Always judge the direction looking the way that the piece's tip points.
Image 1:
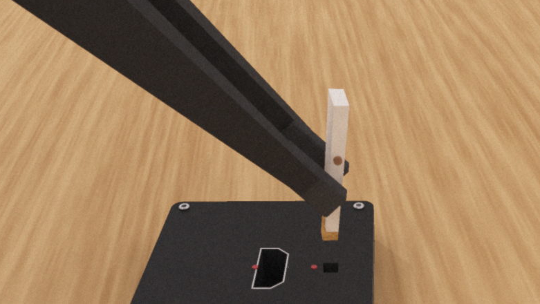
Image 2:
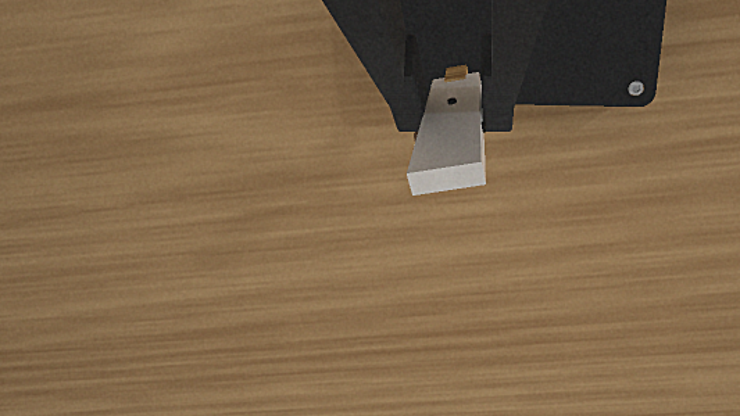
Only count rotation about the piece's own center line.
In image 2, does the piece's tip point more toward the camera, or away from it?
away

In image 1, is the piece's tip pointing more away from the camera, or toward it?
away

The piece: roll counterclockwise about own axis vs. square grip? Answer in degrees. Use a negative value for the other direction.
+10
